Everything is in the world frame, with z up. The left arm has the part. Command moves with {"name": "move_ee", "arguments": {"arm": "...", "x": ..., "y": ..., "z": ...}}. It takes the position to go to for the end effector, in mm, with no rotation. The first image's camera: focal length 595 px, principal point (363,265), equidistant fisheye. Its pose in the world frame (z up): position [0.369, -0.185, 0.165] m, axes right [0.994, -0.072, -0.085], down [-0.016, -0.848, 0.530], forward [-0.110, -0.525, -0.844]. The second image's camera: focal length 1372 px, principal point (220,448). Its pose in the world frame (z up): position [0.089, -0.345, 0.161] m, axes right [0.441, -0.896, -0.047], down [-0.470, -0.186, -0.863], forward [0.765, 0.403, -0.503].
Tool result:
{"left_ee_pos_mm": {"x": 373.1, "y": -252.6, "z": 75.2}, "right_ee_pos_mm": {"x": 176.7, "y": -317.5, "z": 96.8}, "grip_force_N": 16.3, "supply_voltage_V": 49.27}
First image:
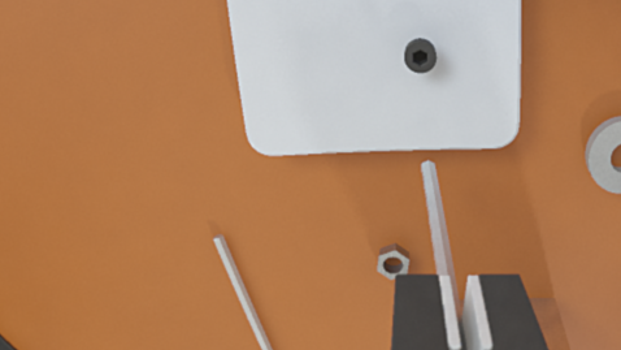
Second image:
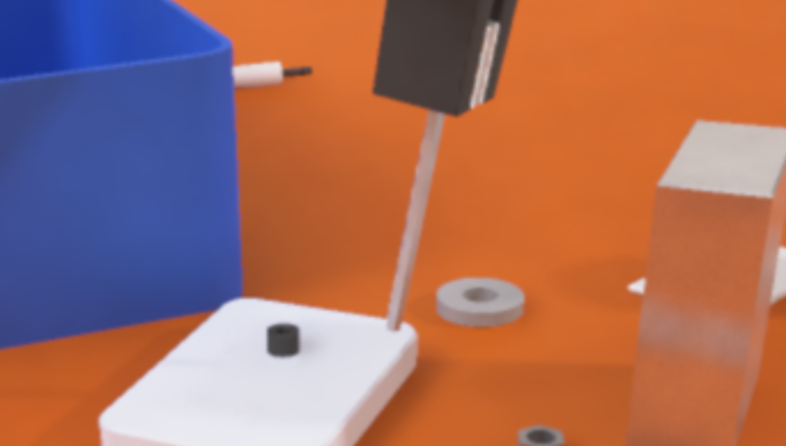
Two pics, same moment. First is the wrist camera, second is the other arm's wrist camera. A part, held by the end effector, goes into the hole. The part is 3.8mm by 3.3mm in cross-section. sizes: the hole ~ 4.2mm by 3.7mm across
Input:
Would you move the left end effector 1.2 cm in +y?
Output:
{"name": "move_ee", "arguments": {"arm": "left", "x": 373.1, "y": -240.6, "z": 75.2}}
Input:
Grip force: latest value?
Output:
16.3 N
